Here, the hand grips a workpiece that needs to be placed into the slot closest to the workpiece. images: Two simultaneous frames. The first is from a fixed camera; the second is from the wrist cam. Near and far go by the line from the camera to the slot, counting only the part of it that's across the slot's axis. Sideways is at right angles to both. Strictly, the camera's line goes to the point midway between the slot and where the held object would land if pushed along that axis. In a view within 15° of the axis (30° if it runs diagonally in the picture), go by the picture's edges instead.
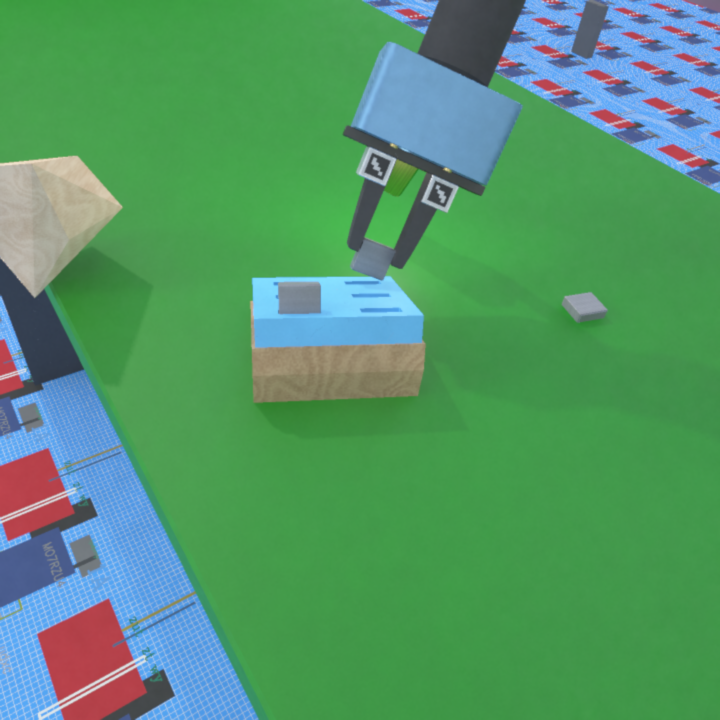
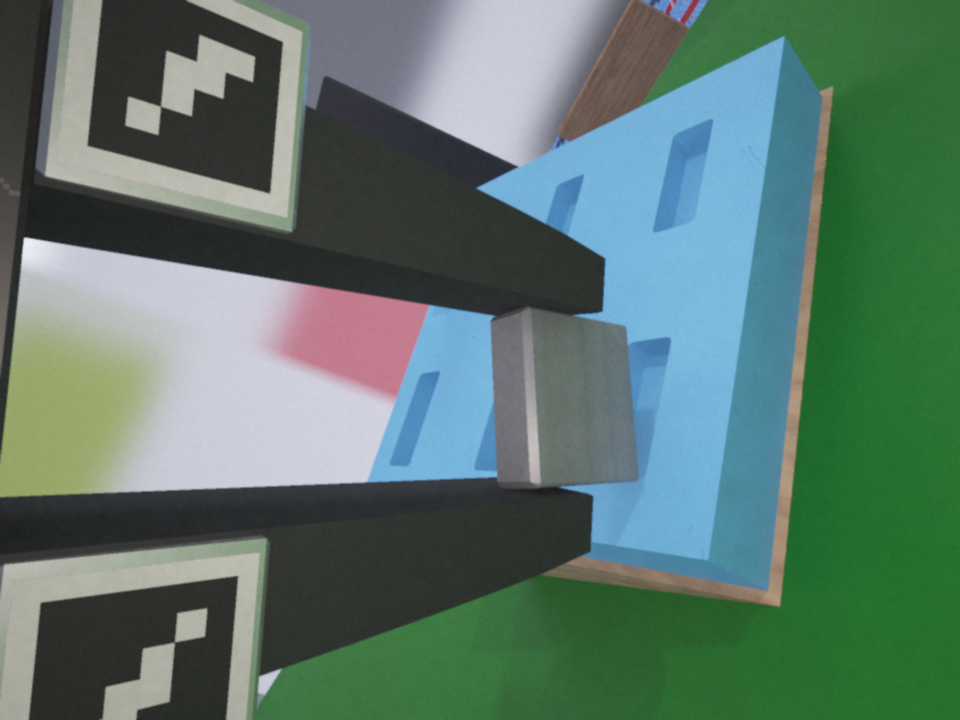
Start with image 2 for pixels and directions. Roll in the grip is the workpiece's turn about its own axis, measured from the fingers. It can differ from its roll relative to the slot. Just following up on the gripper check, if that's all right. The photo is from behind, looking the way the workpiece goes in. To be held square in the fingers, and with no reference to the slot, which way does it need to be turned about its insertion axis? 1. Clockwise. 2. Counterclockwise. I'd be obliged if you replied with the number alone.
1
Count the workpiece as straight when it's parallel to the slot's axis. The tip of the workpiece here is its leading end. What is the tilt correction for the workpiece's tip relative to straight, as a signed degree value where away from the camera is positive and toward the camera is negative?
-11°
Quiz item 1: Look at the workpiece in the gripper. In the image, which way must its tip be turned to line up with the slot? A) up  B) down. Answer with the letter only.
B
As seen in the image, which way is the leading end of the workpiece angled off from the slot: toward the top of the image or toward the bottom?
top
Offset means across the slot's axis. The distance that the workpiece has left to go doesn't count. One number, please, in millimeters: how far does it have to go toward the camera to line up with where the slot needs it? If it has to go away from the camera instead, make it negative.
-1.4 mm
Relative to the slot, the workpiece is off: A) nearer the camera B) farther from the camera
A
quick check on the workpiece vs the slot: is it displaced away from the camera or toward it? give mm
toward the camera, 1.4 mm
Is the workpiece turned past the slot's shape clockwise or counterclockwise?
counterclockwise
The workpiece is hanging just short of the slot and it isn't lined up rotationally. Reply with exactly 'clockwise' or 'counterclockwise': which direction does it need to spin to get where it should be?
clockwise
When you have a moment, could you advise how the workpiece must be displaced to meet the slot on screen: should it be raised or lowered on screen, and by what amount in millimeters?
Raised, 1.5 mm
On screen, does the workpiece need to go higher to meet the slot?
Yes
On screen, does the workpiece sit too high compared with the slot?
No
